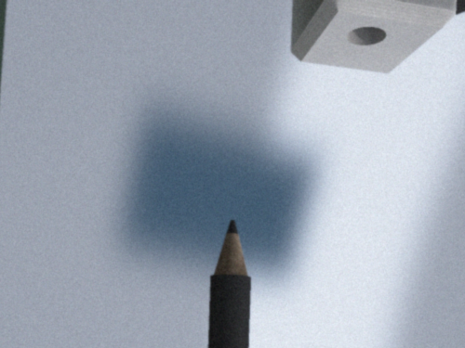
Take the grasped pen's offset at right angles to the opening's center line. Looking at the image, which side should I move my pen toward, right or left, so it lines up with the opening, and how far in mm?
Right, 24.7 mm
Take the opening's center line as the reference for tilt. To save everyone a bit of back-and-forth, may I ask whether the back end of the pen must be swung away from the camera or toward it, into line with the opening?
Away
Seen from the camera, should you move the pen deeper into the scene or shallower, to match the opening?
Deeper
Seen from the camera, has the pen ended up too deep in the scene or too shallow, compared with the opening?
Too shallow
